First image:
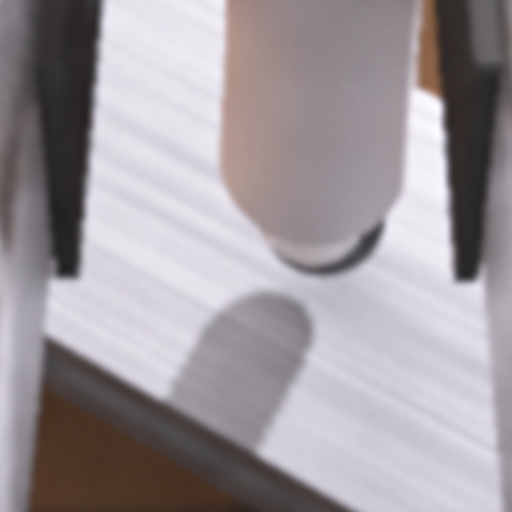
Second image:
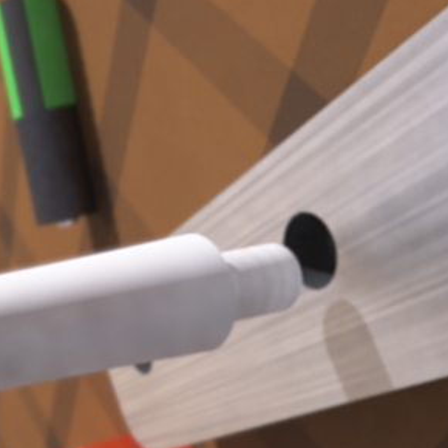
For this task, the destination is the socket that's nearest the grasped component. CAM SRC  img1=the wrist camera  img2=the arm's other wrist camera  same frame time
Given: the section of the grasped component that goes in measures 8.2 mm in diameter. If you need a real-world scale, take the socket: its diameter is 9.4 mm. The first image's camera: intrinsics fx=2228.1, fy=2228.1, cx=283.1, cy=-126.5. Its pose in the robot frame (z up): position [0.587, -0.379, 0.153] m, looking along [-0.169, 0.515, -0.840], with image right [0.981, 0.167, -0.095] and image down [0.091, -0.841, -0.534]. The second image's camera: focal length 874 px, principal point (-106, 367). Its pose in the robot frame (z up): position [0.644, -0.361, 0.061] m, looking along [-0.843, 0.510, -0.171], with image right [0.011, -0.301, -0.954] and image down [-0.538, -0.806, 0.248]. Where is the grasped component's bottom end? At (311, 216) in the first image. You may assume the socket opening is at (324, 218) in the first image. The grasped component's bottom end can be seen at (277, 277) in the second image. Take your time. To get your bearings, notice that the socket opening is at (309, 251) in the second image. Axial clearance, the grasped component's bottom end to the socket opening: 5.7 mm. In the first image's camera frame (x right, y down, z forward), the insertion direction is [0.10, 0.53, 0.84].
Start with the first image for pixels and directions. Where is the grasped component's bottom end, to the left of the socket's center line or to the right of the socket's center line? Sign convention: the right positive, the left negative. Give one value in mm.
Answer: -1.0
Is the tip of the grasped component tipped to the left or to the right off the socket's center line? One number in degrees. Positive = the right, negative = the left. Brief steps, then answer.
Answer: Tip at (311, 216)
30 mm back along its center line: (320, 38)
If it were straight, that would be at (272, 29)
The difference has a component of 45.9 px to the right
At about 15.42 px/mm, that's 45.9 / 15.42 = 3.0 mm
Its rear end leans asin(3.0 / 30) = 6° that way, so its tip points to the left
Answer: -6
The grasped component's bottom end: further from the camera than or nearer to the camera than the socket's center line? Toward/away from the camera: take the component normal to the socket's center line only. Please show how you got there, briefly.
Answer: The first image: tip at (311, 216), socket at (324, 218)
The second image: tip at (277, 277), socket at (309, 251)
Let g be the gap along the axis, d the offset away from the first image's camera, and s the offset to the right in the first image
s ≈ -1.0 mm
In the first image it looks 0.3 mm out along the axis: 0.41 g + 0.91 d + 0.01 s = 0.3
In the second image it looks 3.9 mm out along the axis: 0.81 g + 0.46 d - 0.37 s = 3.9
Solving: g = 5.6 mm, d = -2.2 mm
Answer: Nearer
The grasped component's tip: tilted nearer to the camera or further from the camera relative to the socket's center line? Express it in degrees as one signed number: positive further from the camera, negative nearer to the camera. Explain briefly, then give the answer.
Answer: If it were straight, the grasped component would be seen about 24° from end-on
It's seen about 22° from end-on
Its rear end leans 24 - 22 = 2° nearer to the camera, so its tip points further from the camera
Answer: +2
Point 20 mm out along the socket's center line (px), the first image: (301, 105)
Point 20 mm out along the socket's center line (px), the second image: (161, 289)
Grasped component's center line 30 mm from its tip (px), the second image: (53, 322)
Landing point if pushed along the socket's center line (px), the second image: (319, 266)
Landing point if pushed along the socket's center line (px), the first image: (317, 246)
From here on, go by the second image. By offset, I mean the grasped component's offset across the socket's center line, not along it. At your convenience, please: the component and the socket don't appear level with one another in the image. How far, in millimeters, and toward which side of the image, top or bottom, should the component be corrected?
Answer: Toward the top, 2.1 mm
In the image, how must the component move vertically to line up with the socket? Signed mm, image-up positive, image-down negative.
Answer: +2.1 mm
